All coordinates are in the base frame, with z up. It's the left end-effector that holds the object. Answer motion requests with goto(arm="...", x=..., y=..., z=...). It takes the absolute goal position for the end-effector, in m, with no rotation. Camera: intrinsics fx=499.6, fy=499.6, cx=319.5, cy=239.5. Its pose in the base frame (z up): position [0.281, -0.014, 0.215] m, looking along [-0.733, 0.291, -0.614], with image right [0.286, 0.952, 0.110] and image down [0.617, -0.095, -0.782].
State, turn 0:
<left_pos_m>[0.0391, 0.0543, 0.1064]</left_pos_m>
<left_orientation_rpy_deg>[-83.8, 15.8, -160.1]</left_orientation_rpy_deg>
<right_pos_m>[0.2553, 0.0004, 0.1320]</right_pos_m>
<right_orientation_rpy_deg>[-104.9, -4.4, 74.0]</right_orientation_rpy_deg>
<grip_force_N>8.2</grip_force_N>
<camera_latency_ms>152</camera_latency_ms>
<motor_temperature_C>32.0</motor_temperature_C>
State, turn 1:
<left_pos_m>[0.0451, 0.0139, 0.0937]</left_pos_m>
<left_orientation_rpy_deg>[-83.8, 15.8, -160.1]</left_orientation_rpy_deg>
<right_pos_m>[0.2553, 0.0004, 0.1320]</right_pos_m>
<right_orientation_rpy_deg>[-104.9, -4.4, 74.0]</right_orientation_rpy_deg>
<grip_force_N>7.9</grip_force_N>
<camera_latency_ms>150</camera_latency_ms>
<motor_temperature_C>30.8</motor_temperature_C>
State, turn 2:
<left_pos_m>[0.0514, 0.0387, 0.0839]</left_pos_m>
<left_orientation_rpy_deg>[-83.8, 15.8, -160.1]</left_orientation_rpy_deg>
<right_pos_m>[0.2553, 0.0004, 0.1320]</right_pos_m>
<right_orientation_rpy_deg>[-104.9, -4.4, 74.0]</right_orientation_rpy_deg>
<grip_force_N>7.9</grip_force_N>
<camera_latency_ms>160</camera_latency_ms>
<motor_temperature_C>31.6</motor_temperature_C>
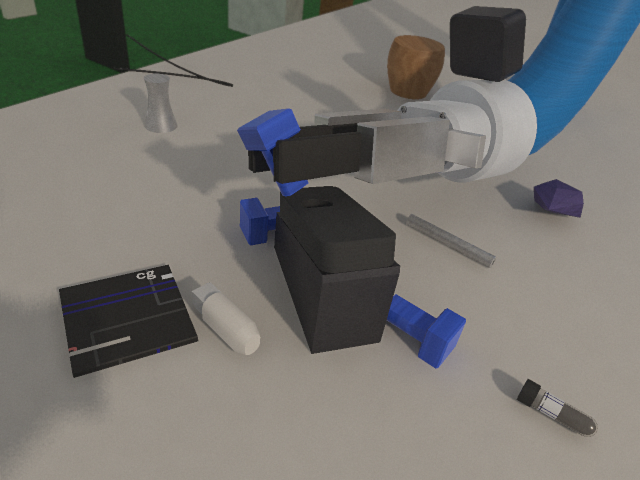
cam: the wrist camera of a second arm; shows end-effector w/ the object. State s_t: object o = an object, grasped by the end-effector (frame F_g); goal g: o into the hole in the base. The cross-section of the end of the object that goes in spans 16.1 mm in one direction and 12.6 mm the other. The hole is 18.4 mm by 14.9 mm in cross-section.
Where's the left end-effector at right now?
[0.0514, 0.0387, 0.0839]

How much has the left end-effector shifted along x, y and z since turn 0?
[0.0123, -0.0156, -0.0225]

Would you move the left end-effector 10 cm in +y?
goto(arm="left", x=0.0514, y=0.1387, z=0.0839)
